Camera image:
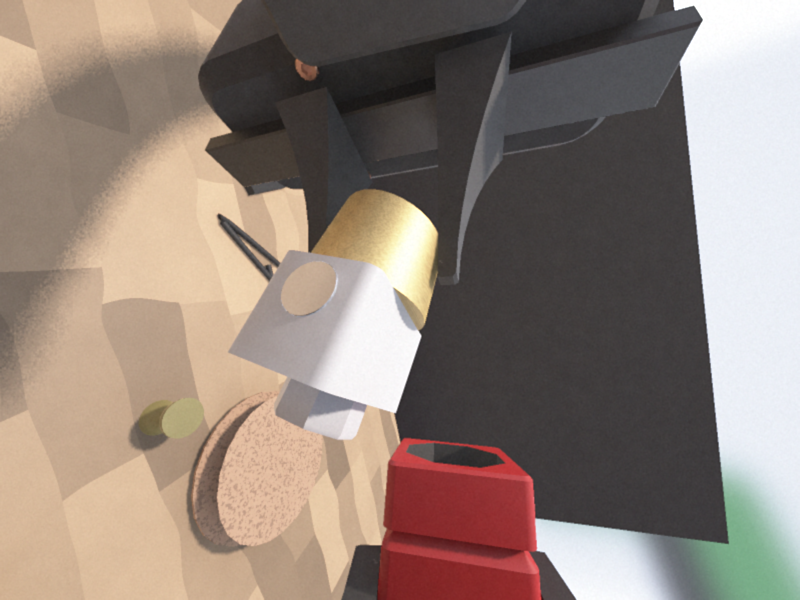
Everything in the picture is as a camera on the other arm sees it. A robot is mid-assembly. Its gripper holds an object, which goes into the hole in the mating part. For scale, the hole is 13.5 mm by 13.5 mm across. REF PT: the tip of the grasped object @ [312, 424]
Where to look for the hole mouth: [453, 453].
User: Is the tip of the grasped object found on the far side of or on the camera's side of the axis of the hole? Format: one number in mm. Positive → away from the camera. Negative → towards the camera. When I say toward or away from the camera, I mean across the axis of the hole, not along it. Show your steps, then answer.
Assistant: Tip at [312, 424], hole at [453, 453]
Gap along the axis ≈ 2.0 mm
Pushed straight in, it lands at [310, 437]
Its miss has a component of 5.2 px away from the camera
Scale that way ≈ 1.38 px/mm
Offset = 5.2 / 1.38 = 3.8 mm
Answer: 3.8
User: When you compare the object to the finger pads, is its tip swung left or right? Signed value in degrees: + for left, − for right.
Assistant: 14
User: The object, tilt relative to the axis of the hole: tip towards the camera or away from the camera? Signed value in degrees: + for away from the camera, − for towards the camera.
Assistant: -3
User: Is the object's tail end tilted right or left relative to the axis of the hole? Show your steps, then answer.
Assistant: Tip at [312, 424]
30 mm back along its center line: [380, 268]
If it were straight, that would be at [339, 256]
The difference has a component of 40.8 px right
At about 5.07 px/mm, that's 40.8 / 5.07 = 8.0 mm
Its tail end leans asin(8.0 / 30) = 15° that way, so its tip points left
Answer: right
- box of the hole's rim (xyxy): [406, 442, 504, 467]
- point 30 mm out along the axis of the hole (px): [455, 267]
